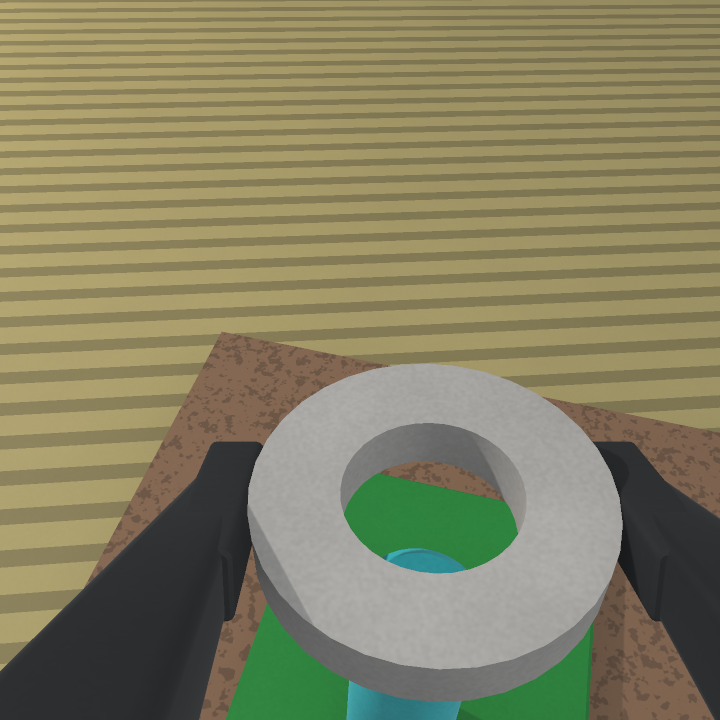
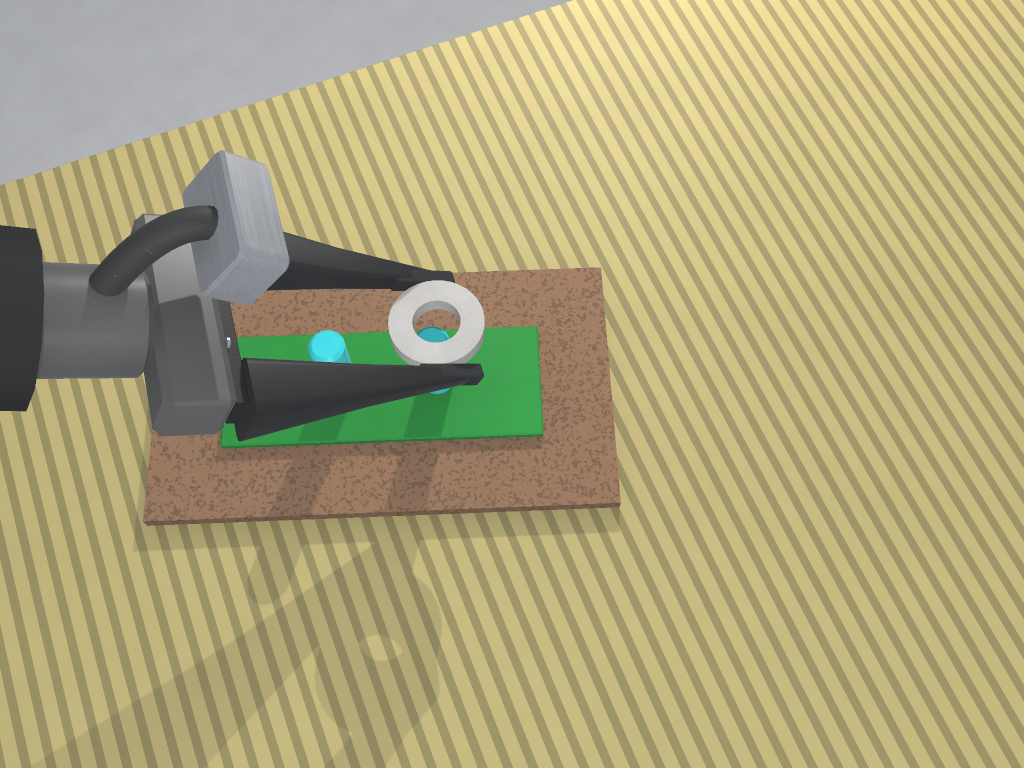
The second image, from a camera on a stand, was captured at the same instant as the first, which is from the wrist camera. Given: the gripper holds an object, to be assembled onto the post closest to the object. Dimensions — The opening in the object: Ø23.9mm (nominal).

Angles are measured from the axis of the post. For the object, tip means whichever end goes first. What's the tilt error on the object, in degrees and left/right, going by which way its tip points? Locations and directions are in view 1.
2° right

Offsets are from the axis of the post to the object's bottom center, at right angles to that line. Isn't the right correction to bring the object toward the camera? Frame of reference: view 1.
Yes
